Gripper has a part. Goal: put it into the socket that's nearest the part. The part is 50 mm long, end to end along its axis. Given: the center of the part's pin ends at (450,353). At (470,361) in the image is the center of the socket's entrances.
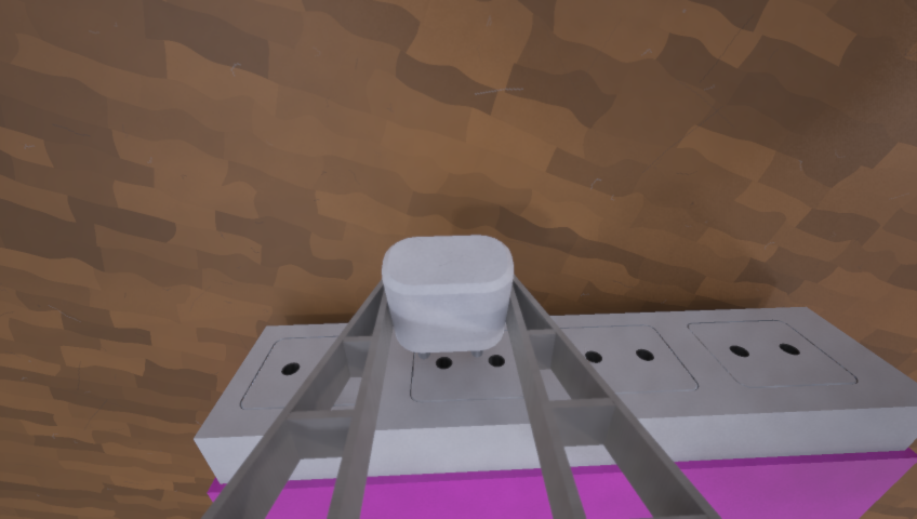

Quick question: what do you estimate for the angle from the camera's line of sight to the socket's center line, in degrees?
45 degrees
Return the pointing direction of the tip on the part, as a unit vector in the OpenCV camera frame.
[0.00, 0.69, 0.73]
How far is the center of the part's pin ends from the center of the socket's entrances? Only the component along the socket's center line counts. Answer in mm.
2.8 mm
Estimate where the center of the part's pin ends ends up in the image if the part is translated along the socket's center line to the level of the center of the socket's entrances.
(450,359)
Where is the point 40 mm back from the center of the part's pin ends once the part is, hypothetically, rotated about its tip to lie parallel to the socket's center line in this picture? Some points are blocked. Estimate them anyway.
(447,256)
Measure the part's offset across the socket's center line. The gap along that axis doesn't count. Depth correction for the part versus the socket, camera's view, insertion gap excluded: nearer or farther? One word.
nearer
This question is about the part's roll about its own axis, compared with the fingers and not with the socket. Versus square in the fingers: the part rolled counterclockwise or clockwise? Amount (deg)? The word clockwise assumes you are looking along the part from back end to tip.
0 degrees
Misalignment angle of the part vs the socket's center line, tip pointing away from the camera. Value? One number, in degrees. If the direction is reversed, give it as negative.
17
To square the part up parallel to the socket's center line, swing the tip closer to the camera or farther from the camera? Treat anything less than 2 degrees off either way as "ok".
Closer
